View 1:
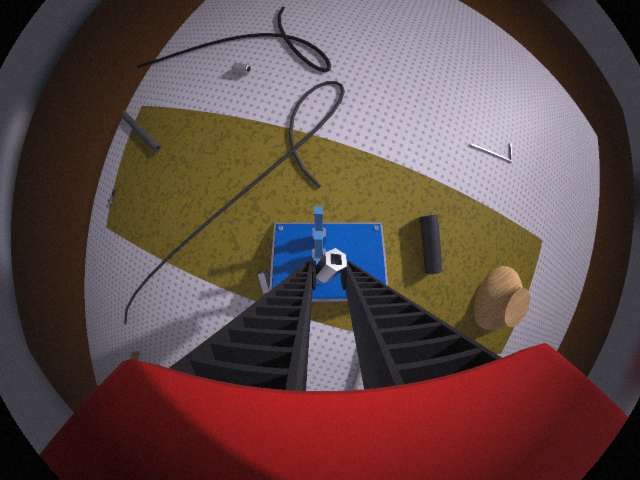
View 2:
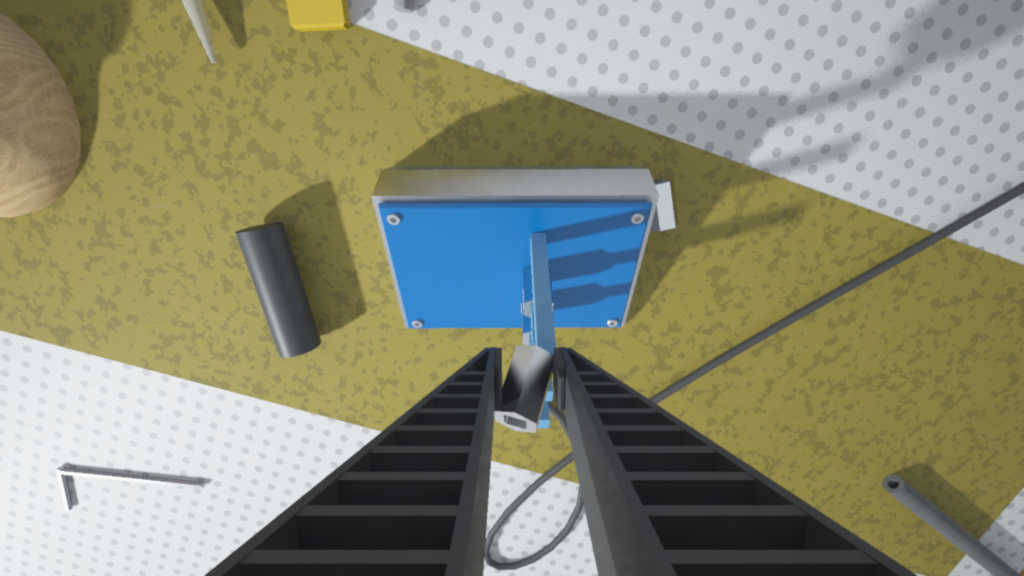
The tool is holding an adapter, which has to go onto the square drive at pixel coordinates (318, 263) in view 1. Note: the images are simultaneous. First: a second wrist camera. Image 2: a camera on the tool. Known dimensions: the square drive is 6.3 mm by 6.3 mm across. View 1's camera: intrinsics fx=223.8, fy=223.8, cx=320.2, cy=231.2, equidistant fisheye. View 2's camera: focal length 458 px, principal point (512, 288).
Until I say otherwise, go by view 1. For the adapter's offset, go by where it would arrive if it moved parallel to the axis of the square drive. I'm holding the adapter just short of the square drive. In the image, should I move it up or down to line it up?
up
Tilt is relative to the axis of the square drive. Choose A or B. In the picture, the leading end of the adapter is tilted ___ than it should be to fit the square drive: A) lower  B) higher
A
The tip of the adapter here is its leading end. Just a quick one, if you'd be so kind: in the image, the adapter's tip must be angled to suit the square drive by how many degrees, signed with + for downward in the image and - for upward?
-8°
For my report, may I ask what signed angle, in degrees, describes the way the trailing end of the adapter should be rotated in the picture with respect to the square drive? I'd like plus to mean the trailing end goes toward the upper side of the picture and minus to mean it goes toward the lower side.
-8°
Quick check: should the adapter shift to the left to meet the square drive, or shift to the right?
It should shift to the left.
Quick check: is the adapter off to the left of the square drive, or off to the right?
It's off to the right.
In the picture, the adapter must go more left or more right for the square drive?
More left
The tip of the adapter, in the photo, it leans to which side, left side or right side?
left
